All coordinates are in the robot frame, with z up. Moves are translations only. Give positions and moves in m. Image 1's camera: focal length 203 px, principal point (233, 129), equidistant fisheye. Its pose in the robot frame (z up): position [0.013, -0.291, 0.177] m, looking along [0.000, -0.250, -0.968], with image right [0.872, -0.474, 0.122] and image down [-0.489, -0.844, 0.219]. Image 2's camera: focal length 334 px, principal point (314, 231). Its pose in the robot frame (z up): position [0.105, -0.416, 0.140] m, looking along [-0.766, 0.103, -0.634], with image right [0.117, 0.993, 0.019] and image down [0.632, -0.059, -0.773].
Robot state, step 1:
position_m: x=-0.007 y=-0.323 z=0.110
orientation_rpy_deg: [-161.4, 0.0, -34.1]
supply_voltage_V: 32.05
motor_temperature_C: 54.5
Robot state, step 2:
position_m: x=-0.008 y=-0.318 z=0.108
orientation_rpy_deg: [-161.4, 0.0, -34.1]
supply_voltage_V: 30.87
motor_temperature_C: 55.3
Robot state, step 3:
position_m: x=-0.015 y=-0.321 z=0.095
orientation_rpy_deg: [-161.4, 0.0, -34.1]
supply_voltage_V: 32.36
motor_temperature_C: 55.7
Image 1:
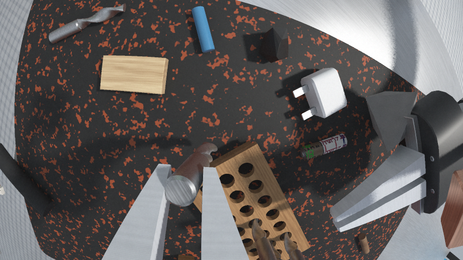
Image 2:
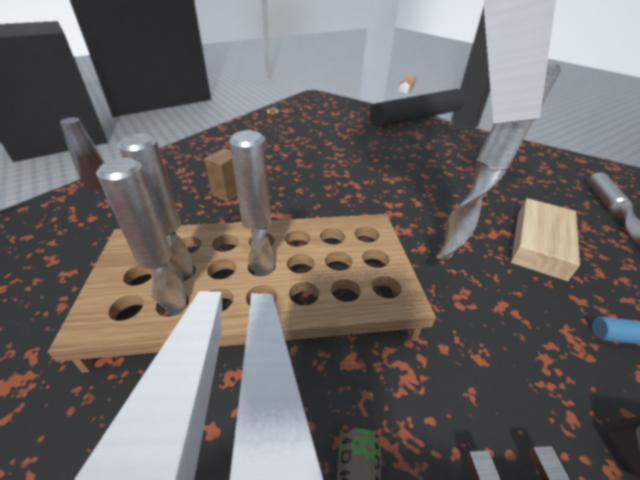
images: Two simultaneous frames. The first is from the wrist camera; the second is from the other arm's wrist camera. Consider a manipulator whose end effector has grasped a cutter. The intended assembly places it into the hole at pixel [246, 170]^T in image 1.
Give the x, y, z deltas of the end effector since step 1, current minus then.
x=-0.008 y=0.002 z=-0.015
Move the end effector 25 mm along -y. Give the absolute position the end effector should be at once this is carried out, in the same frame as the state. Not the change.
x=-0.015 y=-0.346 z=0.095
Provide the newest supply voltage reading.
32.36 V
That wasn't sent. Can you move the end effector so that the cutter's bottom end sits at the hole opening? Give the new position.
x=0.000 y=-0.356 z=0.092
